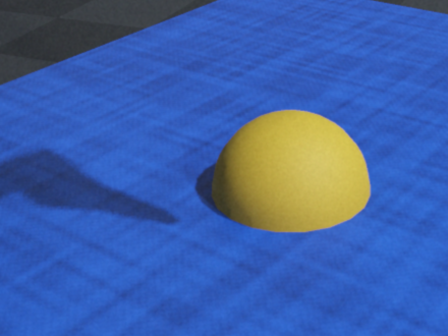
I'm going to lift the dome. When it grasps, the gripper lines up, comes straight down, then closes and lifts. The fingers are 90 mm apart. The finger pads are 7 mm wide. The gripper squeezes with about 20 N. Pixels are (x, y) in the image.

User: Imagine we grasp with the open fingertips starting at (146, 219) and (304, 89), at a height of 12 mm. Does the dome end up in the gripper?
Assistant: No.
